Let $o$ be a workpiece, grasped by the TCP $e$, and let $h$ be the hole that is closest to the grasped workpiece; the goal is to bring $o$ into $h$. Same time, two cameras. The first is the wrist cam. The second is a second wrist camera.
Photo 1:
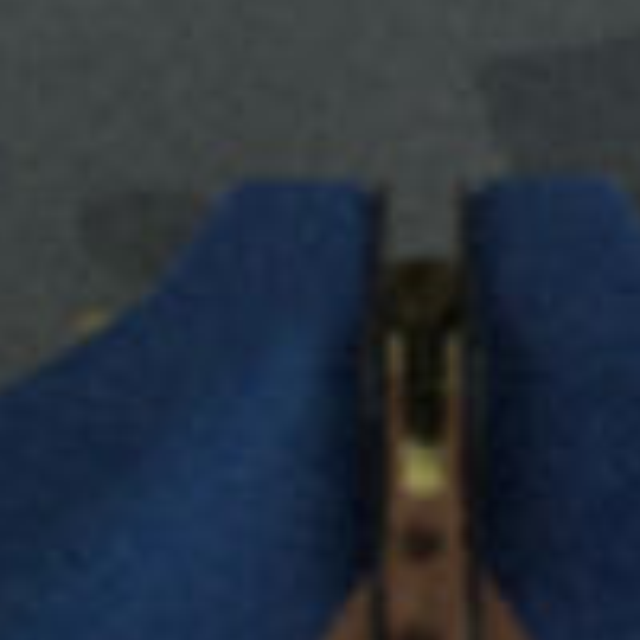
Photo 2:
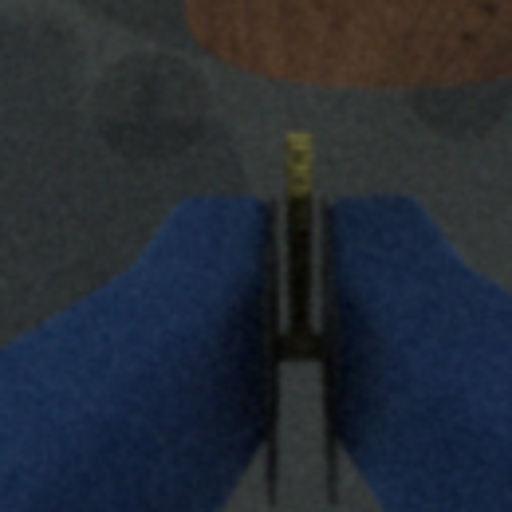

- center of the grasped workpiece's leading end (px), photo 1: (424, 477)
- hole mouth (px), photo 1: (419, 539)
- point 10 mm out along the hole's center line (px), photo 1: (418, 479)
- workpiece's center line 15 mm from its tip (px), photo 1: (423, 362)
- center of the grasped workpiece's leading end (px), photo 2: (298, 136)
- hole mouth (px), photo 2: (302, 38)
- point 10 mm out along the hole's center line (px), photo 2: (302, 127)
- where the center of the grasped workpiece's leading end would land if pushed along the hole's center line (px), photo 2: (298, 37)
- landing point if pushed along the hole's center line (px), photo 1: (424, 545)

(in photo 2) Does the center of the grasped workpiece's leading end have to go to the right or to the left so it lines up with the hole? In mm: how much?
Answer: right, 0.4 mm
